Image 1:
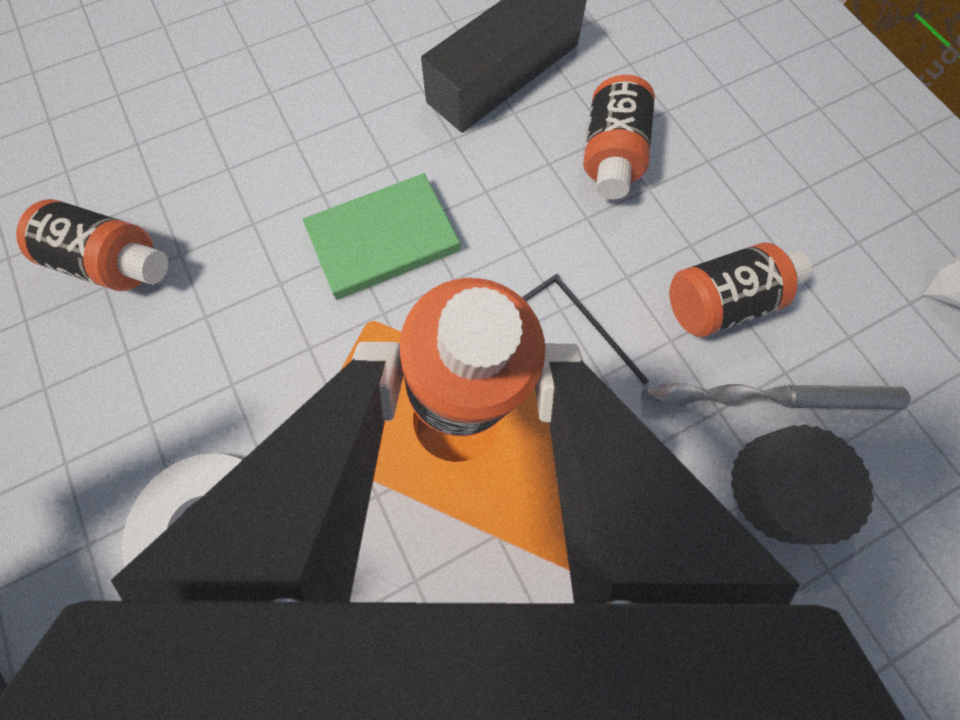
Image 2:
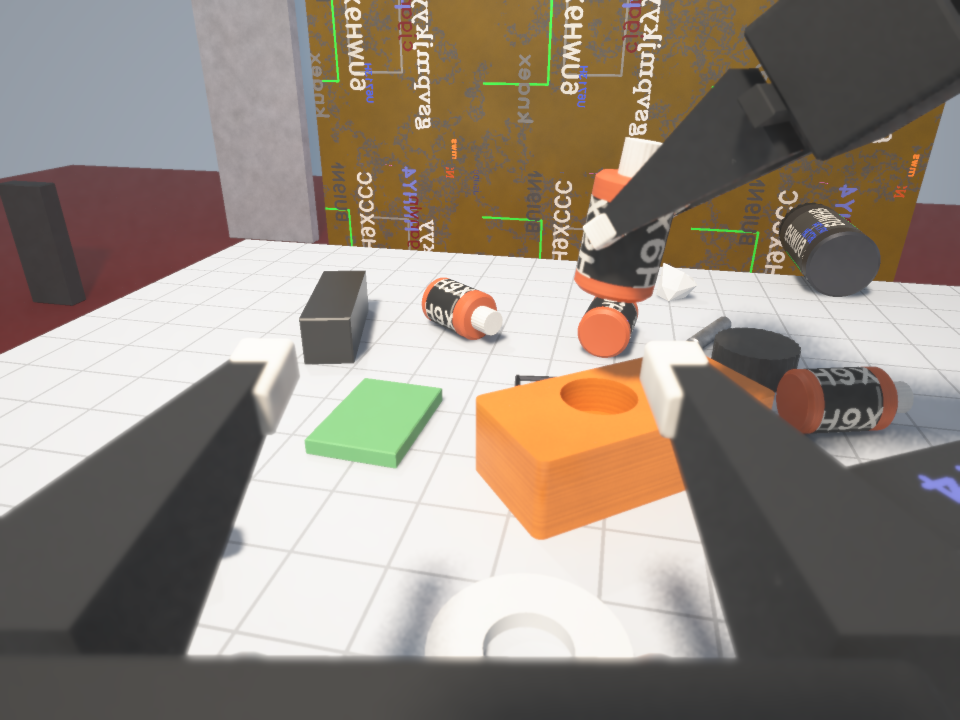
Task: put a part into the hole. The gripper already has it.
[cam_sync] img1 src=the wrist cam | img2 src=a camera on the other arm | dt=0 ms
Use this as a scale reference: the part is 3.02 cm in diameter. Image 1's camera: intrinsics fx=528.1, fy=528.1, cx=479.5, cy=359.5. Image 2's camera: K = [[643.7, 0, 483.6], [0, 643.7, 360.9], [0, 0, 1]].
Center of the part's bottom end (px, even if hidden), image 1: [460, 383]
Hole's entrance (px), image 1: [456, 417]
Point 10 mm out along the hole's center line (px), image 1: [455, 411]
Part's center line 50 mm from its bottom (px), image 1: [478, 334]
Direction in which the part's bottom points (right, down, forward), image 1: [-0.11, 0.23, 0.97]
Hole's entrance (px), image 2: [598, 395]
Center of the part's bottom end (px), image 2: [611, 290]
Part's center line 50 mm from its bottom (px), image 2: [643, 156]
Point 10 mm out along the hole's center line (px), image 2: [600, 373]
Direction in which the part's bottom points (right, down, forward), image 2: [-0.14, 0.90, 0.41]
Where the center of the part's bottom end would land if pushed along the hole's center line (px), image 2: [601, 393]
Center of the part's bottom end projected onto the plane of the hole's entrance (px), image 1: [463, 417]

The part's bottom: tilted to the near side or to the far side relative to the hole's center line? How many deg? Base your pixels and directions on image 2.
Near side, 2.6°

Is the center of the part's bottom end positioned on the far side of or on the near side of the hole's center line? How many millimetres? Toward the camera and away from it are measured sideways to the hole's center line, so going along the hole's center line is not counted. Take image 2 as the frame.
Far side, 2.3 mm

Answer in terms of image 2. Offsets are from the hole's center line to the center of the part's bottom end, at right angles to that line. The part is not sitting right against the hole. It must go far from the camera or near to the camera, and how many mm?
Near to the camera, by 2.3 mm.

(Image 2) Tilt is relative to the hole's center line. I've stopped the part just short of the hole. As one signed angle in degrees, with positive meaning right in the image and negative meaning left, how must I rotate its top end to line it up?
-7.4°

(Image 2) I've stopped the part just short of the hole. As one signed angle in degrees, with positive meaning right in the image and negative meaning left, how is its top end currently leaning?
7.4°

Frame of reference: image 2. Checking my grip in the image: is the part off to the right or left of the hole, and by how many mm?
Right, 1.1 mm

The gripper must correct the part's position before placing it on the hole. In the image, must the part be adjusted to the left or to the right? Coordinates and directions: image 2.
To the left
